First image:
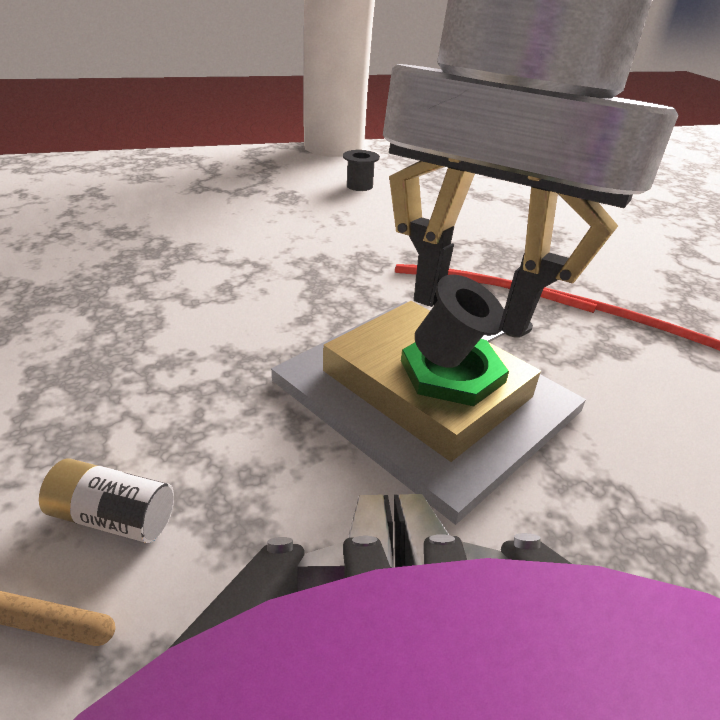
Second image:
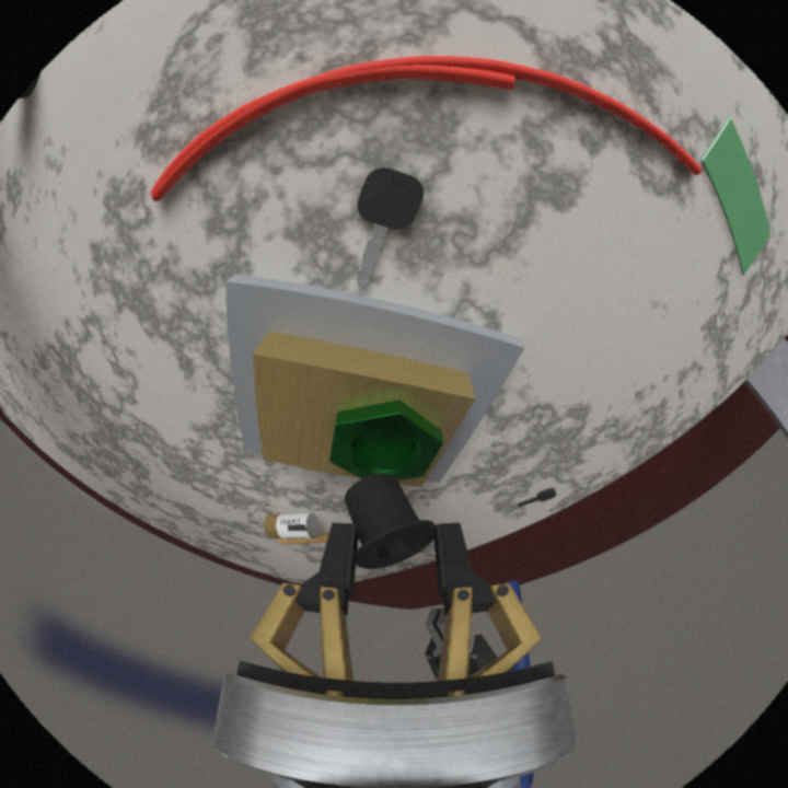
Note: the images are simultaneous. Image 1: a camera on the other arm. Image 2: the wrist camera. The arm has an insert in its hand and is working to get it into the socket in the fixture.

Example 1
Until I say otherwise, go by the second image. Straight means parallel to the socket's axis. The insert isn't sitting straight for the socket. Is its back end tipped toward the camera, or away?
Toward

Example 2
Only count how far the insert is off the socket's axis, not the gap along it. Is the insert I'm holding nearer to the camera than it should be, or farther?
It's farther than it should be.

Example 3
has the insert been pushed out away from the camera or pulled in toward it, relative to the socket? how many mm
pushed out away from the camera, 13.1 mm

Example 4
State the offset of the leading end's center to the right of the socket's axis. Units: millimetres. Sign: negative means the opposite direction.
-4.9

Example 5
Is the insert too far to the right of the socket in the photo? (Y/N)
N

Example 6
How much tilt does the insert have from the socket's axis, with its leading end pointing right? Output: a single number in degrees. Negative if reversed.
-23

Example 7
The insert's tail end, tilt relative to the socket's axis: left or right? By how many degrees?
Right, 23°
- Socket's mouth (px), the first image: (454, 359)
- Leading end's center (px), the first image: (438, 346)
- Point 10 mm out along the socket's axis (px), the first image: (457, 344)
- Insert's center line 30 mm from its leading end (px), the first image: (469, 306)
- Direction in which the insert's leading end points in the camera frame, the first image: [-0.41, 0.62, 0.67]
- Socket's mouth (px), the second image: (383, 454)
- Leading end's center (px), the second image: (371, 492)
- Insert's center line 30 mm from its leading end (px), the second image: (395, 544)
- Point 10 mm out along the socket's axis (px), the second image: (383, 471)
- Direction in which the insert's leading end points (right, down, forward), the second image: [-0.40, -0.57, 0.72]
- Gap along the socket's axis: 14.2 mm
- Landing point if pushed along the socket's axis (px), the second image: (373, 468)
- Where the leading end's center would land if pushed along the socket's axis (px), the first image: (435, 367)

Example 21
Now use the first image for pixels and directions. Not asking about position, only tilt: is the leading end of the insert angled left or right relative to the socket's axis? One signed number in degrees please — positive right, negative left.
-23
